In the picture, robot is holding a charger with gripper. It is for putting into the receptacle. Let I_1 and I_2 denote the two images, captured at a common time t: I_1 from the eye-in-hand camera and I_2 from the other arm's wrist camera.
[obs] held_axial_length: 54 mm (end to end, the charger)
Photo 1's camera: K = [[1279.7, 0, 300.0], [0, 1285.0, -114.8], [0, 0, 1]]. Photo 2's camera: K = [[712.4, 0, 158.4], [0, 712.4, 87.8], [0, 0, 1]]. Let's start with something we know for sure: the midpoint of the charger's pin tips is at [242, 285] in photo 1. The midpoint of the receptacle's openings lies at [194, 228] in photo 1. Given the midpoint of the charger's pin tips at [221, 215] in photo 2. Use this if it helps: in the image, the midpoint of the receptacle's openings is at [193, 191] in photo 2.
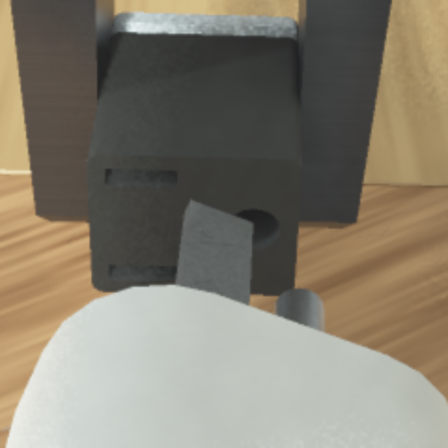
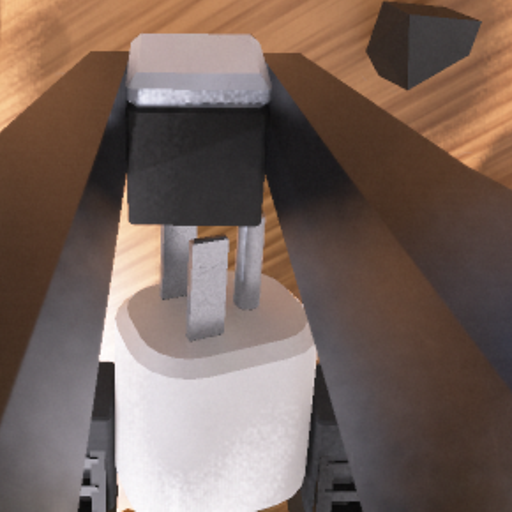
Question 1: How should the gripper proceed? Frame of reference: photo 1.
Tilt the charger's rear end 9.3° further from the camera, pivoting on its tip. Turn it 21.2° anticlockwise, as seen from its rear end. Shift the charger 5.0 mm to the left and 1.4 mm nearer to the camera. Then push it straight in.

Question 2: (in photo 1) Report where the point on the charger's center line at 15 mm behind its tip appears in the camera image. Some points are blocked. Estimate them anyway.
[237, 398]

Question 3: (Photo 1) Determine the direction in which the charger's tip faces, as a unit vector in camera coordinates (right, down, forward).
[-0.01, -0.35, 0.94]

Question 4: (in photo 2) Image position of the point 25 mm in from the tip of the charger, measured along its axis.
[215, 340]

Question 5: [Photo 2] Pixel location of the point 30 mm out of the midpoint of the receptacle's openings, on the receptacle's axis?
[189, 327]

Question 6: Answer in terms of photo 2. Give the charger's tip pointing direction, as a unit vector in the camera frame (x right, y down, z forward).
[0.02, -0.96, -0.29]

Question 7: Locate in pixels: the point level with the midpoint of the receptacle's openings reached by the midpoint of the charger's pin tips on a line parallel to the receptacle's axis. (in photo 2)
[222, 187]

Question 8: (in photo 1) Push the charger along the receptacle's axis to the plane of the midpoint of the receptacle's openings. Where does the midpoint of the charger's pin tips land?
[244, 240]

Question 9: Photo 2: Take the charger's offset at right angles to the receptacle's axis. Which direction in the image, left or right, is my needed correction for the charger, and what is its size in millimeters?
Left, 4.9 mm

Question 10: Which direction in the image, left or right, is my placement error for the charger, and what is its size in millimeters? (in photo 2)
Right, 4.9 mm
